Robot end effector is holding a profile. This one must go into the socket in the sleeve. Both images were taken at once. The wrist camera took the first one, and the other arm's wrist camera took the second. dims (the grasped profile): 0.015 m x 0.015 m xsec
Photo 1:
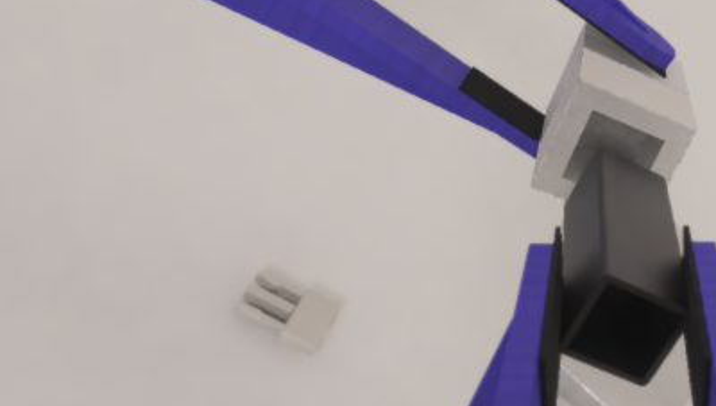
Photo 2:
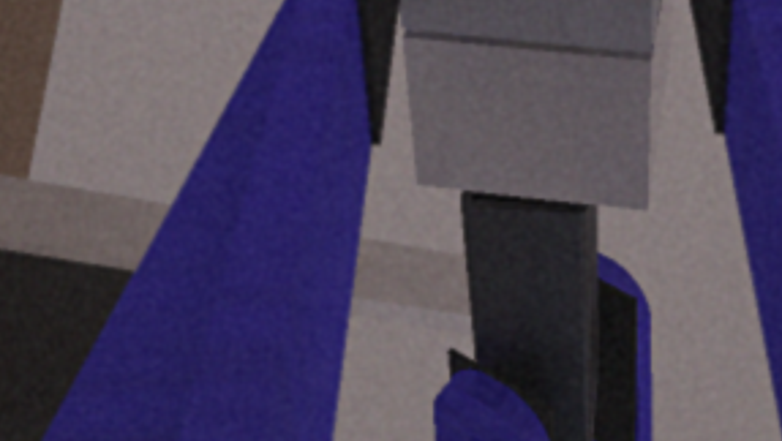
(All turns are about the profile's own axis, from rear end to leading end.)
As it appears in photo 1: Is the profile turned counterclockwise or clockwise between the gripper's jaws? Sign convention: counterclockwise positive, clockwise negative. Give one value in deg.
-29
